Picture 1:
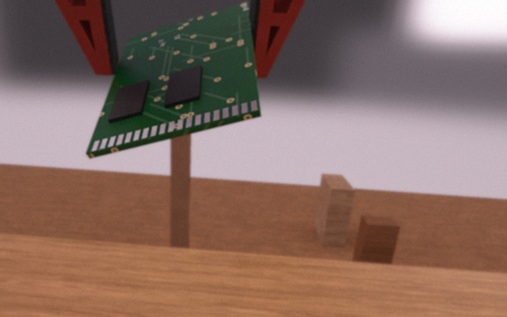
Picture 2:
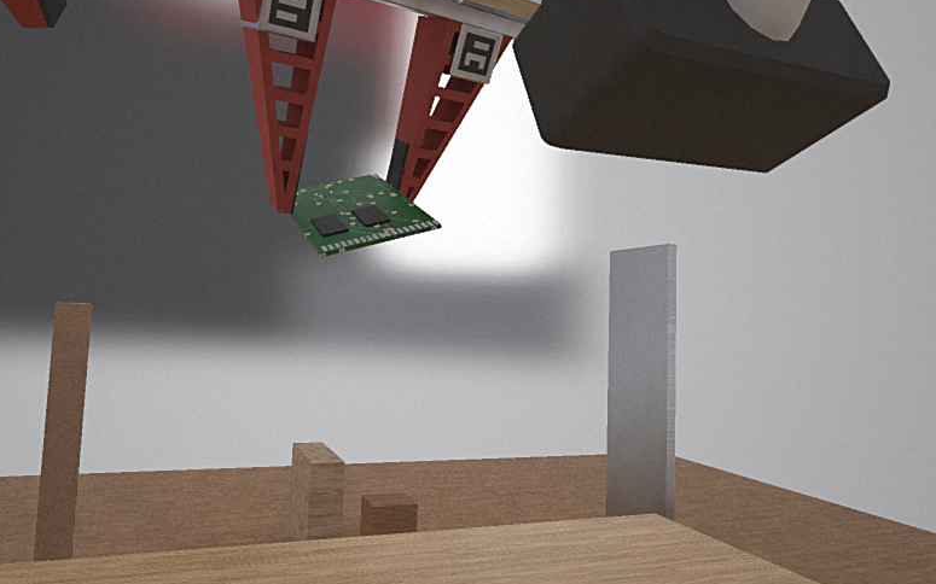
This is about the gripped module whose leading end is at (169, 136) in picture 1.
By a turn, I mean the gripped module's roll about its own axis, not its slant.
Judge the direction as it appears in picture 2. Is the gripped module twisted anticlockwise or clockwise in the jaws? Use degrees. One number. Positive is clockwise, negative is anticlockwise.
-19.5

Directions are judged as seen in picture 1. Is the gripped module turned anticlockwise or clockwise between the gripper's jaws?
anticlockwise

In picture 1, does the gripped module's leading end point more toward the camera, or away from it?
toward
